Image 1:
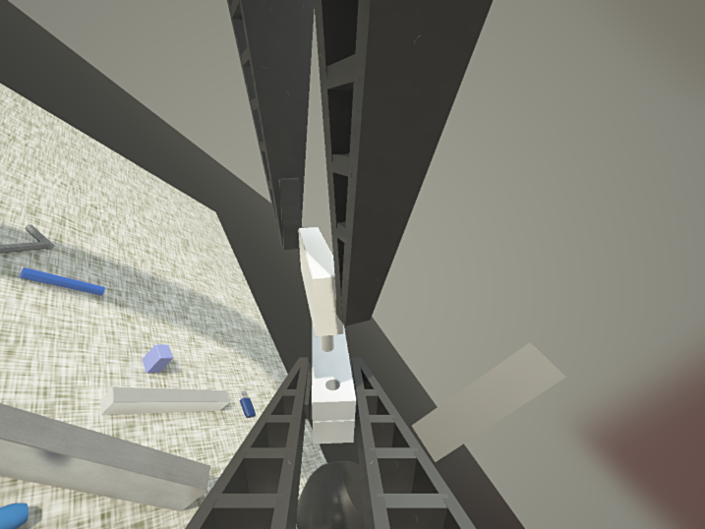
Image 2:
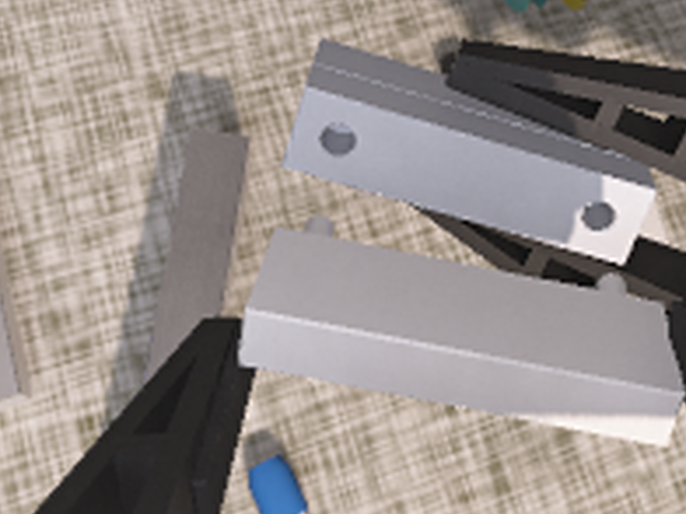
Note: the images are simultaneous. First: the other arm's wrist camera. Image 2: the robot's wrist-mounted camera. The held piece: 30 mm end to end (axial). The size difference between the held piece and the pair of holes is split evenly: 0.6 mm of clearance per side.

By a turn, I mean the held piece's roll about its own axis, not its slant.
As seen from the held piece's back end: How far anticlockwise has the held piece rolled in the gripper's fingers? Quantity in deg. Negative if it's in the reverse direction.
-14

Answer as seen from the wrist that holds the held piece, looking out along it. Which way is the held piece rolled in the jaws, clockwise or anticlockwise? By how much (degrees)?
Clockwise, 14°
